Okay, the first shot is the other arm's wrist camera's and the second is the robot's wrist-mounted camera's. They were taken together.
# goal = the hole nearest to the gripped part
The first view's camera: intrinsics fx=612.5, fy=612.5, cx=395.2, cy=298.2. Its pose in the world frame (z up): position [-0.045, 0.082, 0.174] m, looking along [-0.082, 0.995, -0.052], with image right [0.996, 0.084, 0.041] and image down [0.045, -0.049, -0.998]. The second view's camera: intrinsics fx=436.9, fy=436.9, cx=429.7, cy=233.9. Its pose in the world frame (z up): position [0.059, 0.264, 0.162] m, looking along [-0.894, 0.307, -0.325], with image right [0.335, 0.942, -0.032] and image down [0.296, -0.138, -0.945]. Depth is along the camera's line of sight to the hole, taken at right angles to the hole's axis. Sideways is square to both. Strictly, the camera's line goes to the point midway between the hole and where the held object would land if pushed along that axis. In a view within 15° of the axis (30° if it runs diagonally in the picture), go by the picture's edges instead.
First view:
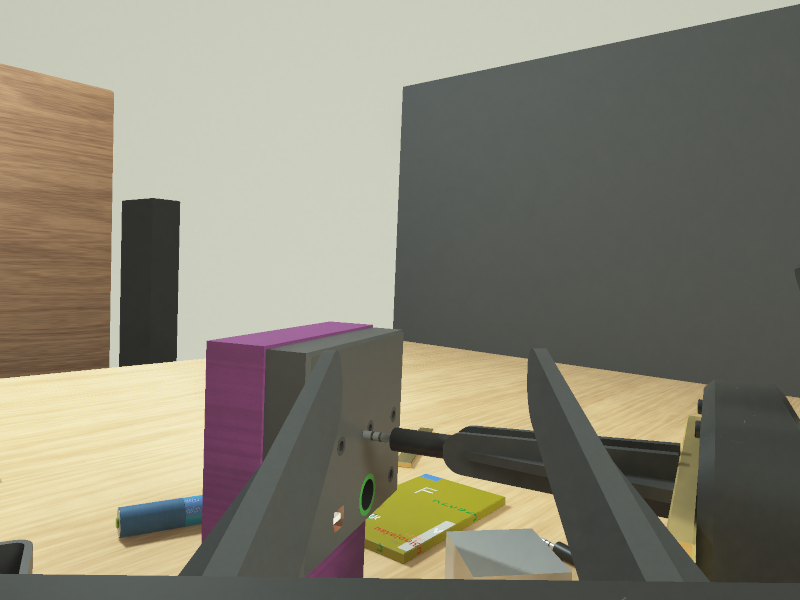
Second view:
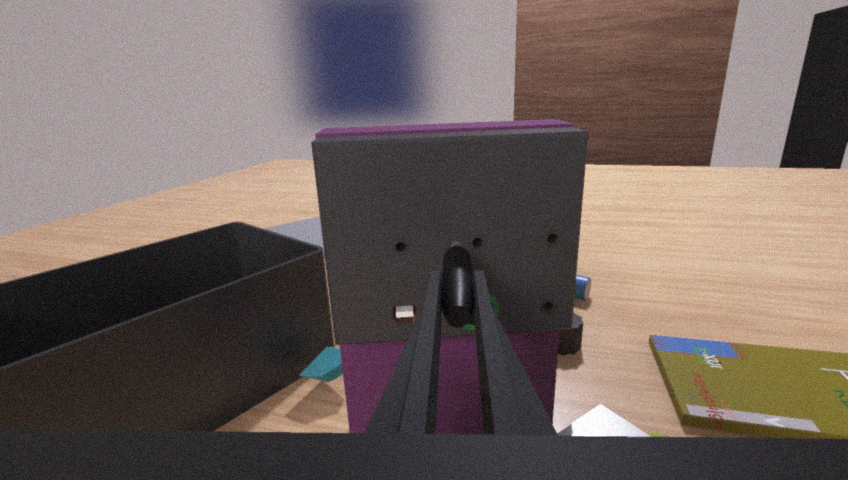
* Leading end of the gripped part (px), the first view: x=363, y=434
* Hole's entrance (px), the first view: x=370, y=428
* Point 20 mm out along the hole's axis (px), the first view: x=416, y=435
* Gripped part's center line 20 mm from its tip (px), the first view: x=408, y=441
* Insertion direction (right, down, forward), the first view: [-0.94, -0.06, 0.34]
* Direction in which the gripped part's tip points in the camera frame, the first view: [-0.89, -0.02, 0.46]
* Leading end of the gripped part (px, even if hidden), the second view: x=456, y=245
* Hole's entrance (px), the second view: x=477, y=242
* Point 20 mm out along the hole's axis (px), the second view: x=488, y=264
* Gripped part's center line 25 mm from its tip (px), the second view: x=457, y=271
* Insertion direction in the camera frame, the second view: [-0.07, -0.32, 0.94]
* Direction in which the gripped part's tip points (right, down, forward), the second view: [0.05, -0.29, 0.95]
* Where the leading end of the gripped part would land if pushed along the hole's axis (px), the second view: x=456, y=245
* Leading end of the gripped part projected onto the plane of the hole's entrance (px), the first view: x=362, y=434
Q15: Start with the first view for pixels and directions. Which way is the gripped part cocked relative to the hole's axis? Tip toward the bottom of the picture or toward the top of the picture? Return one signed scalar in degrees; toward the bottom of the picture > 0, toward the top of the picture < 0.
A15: 0
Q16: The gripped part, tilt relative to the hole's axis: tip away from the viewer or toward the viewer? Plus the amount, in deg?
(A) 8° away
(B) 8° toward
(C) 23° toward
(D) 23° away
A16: A
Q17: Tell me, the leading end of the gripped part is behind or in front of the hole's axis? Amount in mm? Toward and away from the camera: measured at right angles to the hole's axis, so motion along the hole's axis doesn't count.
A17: 7.1 mm in front
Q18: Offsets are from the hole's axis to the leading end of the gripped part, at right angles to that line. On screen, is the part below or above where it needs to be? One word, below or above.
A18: below
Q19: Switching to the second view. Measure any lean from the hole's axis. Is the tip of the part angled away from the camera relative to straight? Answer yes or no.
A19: yes
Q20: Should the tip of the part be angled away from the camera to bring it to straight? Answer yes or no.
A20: no
